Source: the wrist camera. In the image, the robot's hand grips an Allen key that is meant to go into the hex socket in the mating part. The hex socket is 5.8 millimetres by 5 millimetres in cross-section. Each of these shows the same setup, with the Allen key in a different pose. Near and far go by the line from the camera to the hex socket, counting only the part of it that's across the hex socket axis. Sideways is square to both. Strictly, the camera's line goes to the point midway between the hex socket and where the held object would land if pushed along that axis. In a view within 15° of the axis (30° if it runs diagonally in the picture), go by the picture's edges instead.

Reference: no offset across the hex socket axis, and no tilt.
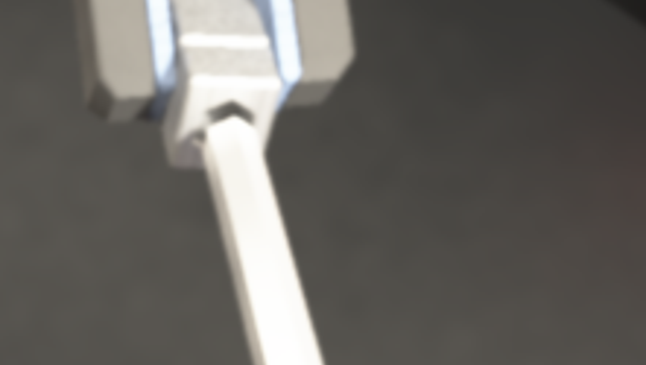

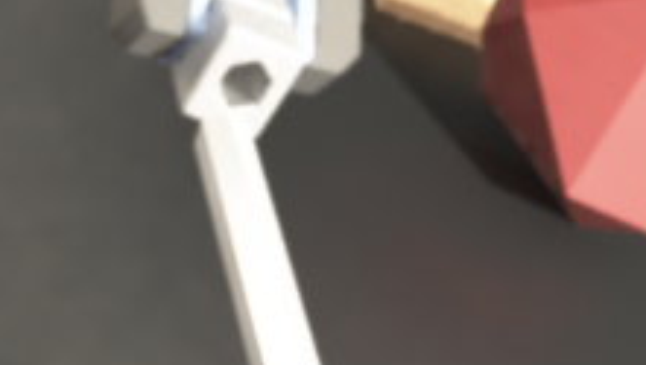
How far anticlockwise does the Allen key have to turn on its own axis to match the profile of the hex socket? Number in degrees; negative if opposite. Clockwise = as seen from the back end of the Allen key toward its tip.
-14
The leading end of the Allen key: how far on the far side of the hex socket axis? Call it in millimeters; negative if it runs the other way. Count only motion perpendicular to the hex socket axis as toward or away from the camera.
-2.2
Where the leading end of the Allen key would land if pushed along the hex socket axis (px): x=206, y=81
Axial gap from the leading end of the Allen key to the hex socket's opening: 9.4 mm

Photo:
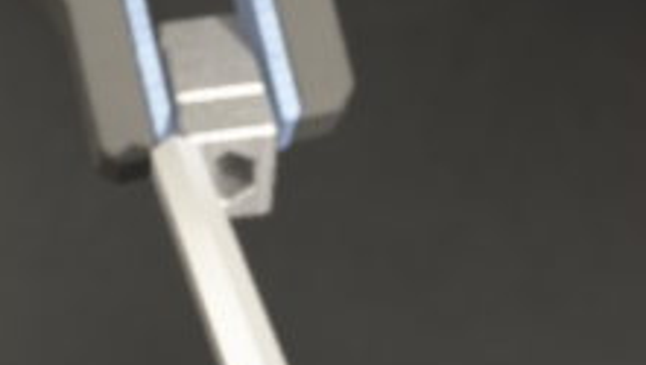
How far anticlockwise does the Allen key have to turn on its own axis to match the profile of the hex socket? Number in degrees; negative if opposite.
-2
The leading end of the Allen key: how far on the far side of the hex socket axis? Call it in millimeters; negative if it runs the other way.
-5.0
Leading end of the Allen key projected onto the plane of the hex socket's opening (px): x=172, y=151
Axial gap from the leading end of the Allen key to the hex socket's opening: 1.0 mm

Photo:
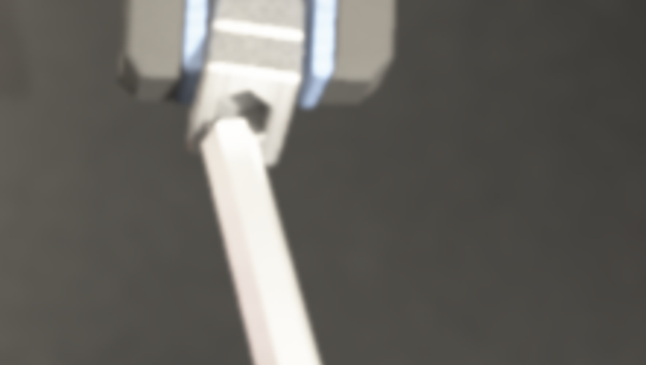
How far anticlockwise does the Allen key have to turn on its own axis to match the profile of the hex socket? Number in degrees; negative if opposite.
+21
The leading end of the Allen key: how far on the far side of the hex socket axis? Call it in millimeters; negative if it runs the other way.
+1.2
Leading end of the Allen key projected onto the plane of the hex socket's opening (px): x=229, y=129
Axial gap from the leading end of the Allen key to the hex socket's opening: 1.9 mm

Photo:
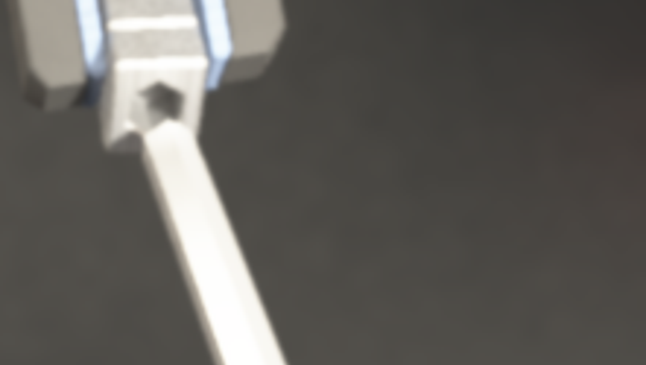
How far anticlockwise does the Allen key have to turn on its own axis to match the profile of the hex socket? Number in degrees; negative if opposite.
-4
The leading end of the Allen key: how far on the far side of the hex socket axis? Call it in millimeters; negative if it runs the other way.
+1.2
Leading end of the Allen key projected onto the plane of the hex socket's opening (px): x=160, y=119
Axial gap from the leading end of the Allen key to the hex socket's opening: 4.3 mm

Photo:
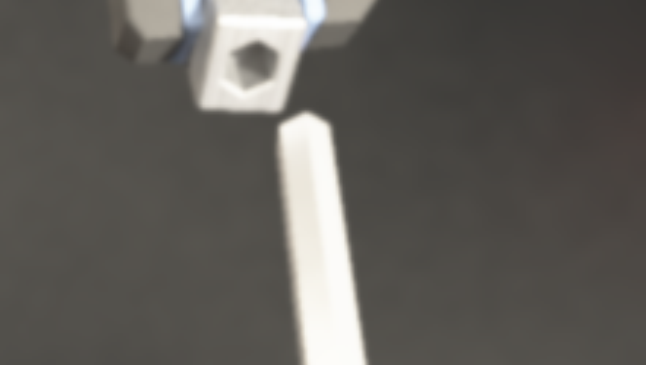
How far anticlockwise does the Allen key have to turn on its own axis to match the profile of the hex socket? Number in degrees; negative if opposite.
-8
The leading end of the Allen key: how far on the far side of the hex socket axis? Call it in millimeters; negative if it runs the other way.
+2.6
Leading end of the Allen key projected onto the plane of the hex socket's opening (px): x=284, y=78
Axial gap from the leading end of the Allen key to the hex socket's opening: 10.3 mm

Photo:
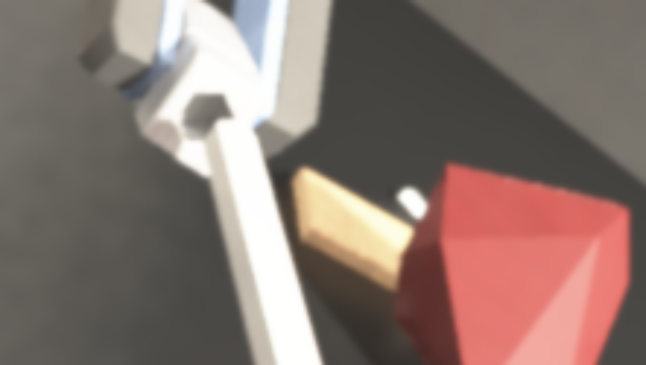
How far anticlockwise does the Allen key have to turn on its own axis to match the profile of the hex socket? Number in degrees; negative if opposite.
-6
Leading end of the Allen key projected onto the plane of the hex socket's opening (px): x=217, y=114
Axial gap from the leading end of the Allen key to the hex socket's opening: 6.7 mm

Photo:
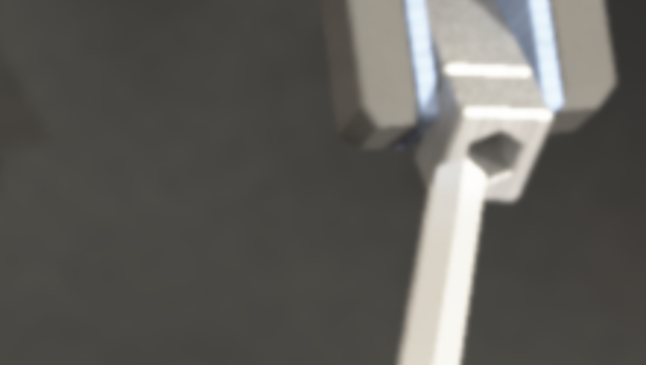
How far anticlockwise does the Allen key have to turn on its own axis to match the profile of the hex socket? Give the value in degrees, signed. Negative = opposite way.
0
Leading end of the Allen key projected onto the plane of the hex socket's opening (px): x=447, y=157
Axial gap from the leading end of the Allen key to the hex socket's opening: 4.0 mm
